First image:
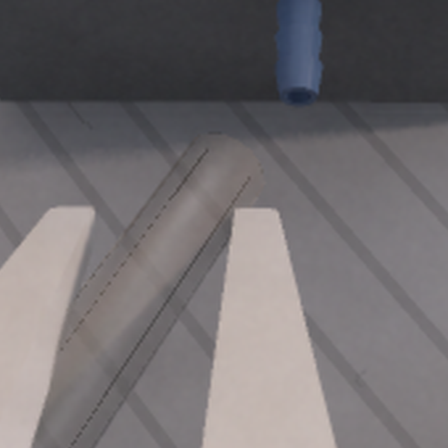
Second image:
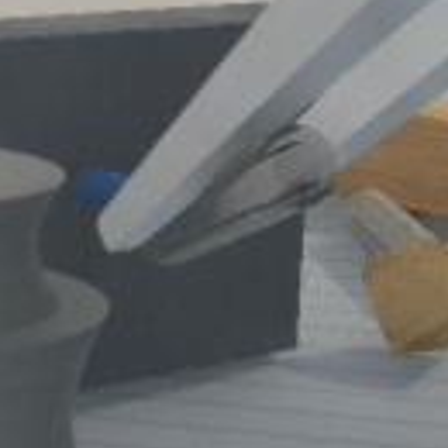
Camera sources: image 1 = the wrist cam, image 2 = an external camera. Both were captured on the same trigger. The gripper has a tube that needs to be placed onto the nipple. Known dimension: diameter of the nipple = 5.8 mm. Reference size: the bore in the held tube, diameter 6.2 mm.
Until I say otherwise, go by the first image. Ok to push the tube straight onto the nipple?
No. Swing the tube's rear end 22° right and 22° away from the camera, pivoting on its leading end. Move the tube 8.4 mm right and 0.5 mm toward the camera. Then slide it straight on.
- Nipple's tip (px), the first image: [298, 96]
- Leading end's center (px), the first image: [225, 167]
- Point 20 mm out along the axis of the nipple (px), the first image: [297, 248]
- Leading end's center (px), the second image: [167, 229]
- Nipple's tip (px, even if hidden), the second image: [168, 208]
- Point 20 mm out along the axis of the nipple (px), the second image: [265, 236]
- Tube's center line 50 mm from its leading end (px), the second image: [293, 168]
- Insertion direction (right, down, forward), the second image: [-0.70, -0.15, 0.70]
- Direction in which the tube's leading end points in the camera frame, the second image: [-0.37, 0.20, 0.91]
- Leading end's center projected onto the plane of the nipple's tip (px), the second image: [122, 216]
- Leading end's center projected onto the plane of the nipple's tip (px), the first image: [228, 97]
